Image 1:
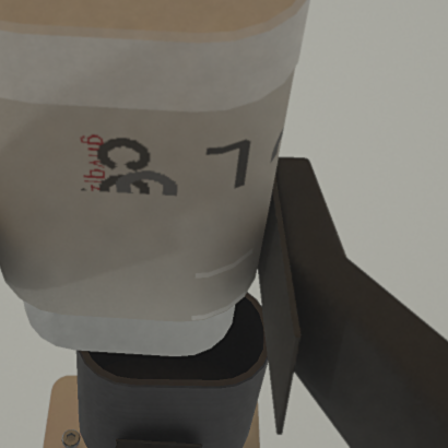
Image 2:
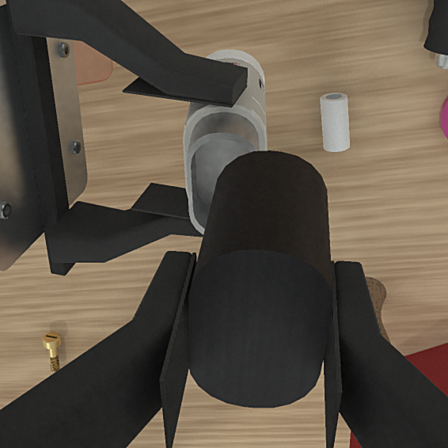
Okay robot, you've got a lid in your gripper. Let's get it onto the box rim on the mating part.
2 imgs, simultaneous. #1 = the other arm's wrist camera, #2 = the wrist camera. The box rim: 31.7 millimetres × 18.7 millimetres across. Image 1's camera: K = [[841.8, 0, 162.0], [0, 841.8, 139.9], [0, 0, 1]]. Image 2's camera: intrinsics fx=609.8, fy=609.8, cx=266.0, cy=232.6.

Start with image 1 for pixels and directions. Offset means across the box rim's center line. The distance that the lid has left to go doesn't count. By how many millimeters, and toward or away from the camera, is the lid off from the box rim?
10.4 mm away from the camera.
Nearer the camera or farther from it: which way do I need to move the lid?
Nearer the camera.
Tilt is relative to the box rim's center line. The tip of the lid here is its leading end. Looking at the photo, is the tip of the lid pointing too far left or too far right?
It's pointing too far right.
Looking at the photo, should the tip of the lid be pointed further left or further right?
It should be pointed further left.
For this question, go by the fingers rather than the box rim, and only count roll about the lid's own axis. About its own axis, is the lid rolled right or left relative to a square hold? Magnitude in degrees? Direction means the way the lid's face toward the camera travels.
right, 3.1 degrees
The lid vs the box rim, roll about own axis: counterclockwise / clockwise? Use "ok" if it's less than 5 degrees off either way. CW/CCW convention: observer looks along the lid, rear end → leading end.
ok
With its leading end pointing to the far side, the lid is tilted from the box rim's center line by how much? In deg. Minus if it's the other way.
4.1
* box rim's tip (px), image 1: (130, 296)
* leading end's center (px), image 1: (174, 329)
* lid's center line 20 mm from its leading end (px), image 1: (167, 383)
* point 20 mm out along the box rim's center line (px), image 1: (131, 357)
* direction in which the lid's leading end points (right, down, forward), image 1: [0.05, -0.71, -0.71]
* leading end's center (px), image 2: (267, 226)
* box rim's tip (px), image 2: (223, 189)
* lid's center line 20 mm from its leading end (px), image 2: (262, 285)
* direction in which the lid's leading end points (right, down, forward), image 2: [0.05, -0.57, 0.82]
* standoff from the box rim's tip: 29.4 mm
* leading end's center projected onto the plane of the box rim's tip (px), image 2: (265, 165)
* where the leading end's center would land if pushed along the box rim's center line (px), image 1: (179, 240)
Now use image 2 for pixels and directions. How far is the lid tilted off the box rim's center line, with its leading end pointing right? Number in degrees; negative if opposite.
4.2
